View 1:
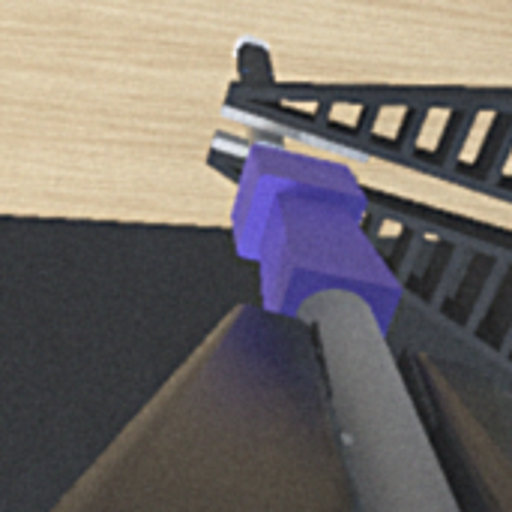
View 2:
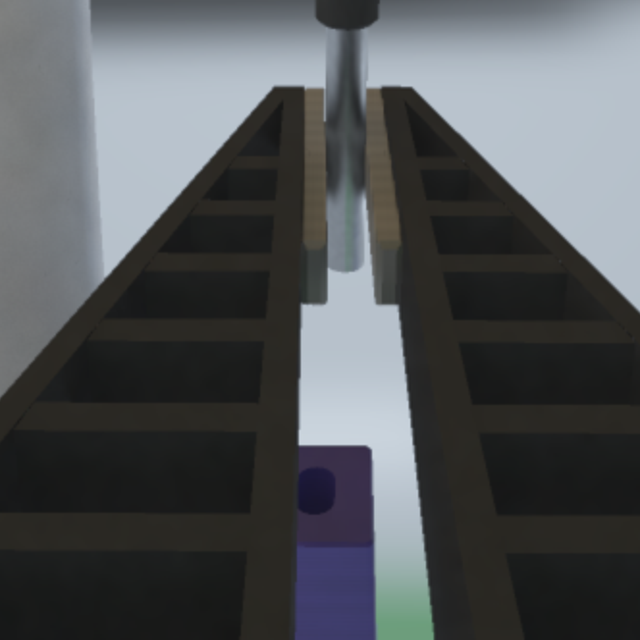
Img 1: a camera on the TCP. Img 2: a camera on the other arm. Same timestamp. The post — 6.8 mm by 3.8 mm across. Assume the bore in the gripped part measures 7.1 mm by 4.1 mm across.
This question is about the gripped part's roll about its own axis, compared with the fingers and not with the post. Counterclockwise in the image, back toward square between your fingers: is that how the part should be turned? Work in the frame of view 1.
No
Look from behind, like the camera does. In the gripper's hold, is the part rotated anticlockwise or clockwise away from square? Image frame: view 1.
It's rotated anticlockwise by 2 degrees.
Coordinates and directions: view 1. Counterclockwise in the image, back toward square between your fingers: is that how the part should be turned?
No
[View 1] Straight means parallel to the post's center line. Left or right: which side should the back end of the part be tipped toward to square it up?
Left
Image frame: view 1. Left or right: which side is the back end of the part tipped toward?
Right
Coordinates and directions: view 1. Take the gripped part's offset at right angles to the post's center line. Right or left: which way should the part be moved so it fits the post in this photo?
left
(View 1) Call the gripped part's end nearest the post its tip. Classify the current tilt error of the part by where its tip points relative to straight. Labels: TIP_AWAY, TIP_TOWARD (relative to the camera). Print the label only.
TIP_TOWARD
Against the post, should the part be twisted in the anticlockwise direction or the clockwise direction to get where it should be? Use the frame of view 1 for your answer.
clockwise
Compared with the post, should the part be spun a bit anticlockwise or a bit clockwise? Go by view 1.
clockwise
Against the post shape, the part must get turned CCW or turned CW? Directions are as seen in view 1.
CW
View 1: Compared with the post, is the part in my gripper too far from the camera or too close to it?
It's too close to the camera.
